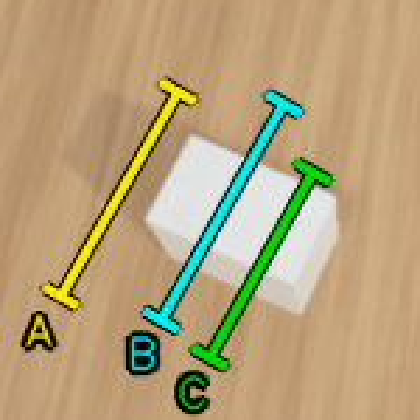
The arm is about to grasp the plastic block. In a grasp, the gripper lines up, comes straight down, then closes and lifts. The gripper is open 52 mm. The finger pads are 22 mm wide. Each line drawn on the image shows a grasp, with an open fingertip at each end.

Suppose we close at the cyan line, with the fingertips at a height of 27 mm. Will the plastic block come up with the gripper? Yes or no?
Yes
